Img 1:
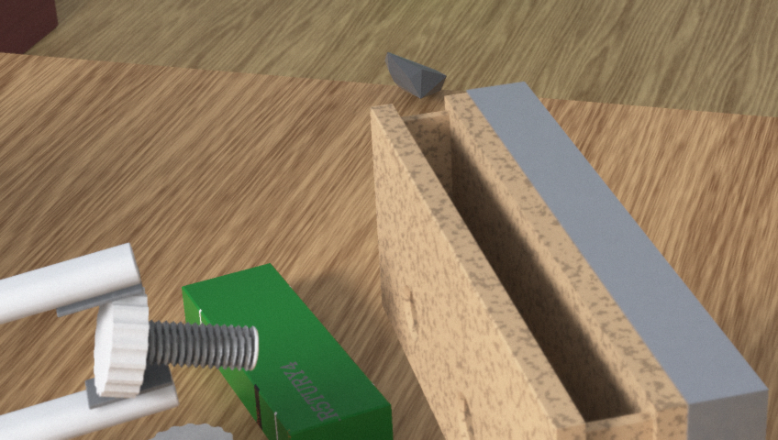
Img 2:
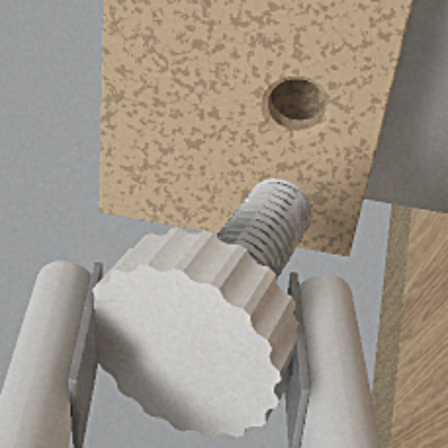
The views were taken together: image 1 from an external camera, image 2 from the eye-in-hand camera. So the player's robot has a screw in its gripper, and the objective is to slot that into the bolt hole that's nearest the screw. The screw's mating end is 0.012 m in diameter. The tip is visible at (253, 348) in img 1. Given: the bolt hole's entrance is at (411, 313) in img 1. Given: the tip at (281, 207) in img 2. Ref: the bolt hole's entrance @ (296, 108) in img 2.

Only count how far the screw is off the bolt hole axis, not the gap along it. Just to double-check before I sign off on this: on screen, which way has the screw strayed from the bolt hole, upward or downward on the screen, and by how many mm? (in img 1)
Downward, 2.1 mm
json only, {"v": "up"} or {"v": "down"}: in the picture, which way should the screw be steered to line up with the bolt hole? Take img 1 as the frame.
{"v": "up"}
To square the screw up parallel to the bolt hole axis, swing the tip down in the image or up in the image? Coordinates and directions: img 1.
up
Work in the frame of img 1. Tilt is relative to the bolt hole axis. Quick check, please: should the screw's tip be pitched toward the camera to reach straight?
Yes
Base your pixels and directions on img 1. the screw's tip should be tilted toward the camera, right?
yes
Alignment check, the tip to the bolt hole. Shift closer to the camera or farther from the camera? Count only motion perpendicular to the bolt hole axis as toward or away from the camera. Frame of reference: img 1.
farther
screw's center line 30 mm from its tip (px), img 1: (140, 341)
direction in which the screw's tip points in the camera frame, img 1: [0.95, 0.08, 0.31]
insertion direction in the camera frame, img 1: [0.97, -0.15, 0.18]
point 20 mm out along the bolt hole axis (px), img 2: (288, 154)
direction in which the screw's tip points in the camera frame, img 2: [0.40, -0.46, 0.79]
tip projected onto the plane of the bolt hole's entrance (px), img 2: (299, 93)
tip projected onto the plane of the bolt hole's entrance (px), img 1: (414, 321)
